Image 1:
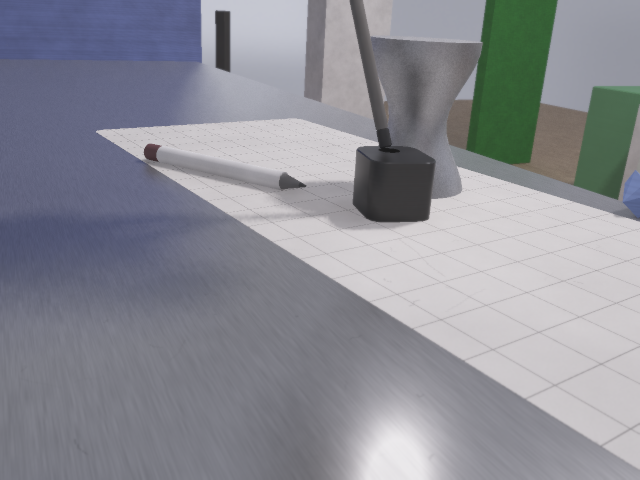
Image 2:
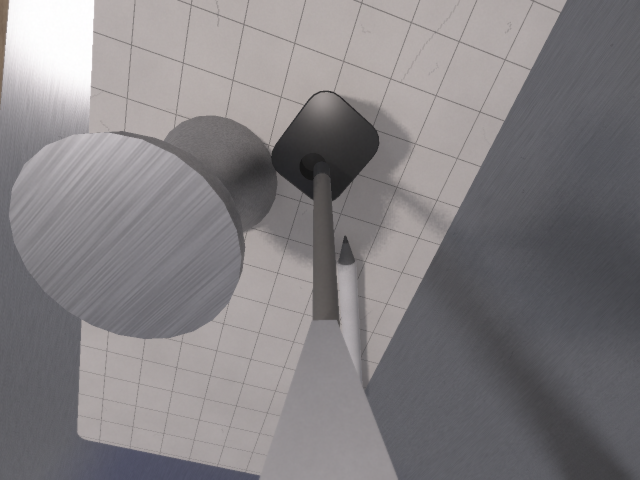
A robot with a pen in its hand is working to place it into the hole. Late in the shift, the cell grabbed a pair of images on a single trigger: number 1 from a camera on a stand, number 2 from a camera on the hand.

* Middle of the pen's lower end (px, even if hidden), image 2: (321, 167)
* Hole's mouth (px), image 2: (313, 166)
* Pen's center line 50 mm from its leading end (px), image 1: (369, 66)
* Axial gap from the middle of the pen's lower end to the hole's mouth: 2 mm
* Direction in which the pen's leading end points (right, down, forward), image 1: [0.22, 0.96, 0.16]
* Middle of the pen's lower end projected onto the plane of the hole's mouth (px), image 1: (385, 151)
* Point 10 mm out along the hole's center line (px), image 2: (312, 171)
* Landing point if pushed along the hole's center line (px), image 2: (321, 166)
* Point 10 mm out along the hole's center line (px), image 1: (390, 134)
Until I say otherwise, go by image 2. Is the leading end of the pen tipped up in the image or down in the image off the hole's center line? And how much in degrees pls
Up, 19°
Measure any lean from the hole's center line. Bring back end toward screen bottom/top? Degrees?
Toward screen top, 19°
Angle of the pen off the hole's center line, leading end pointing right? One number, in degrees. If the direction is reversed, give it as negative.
-1
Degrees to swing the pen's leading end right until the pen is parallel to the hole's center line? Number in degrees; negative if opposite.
1
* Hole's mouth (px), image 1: (389, 150)
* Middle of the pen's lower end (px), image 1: (386, 147)
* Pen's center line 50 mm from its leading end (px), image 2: (323, 235)
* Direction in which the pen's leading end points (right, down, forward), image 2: [-0.01, -0.67, 0.74]
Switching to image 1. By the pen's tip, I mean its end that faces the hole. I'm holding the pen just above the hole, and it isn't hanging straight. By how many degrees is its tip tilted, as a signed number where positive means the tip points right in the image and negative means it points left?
17°
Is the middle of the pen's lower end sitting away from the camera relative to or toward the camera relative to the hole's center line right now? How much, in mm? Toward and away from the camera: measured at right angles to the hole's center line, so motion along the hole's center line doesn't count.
Toward, 4 mm
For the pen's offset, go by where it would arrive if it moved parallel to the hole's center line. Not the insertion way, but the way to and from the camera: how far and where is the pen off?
4 mm too close to the camera
